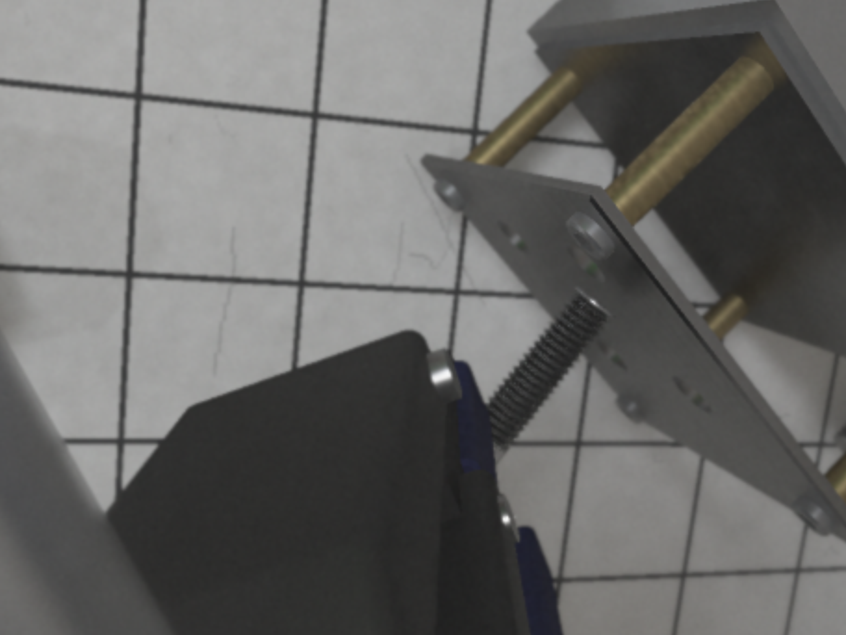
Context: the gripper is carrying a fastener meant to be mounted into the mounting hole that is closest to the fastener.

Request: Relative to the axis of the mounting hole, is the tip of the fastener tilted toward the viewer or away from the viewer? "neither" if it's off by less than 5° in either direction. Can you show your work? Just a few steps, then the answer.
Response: If it were straight, the fastener would be seen about 78° from end-on
It's seen about 91° from end-on
Its back end leans 91 - 78 = 13° away from the viewer, so its tip points toward the viewer
Final answer: Toward
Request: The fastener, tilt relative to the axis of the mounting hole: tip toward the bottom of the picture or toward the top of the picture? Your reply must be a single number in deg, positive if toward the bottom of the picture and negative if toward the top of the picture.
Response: -7
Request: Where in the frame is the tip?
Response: (596, 301)
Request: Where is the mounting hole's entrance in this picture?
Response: (584, 262)
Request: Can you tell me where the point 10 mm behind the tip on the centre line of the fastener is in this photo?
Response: (543, 367)
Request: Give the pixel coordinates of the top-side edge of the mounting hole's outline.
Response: (565, 242)
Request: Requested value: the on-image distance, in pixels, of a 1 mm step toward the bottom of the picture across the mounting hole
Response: 8.5
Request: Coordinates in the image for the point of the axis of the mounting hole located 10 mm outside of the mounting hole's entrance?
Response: (524, 321)
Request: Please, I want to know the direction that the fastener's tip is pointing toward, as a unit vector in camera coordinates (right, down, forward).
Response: [0.61, -0.78, -0.14]
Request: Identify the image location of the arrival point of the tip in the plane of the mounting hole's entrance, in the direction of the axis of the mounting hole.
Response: (609, 287)
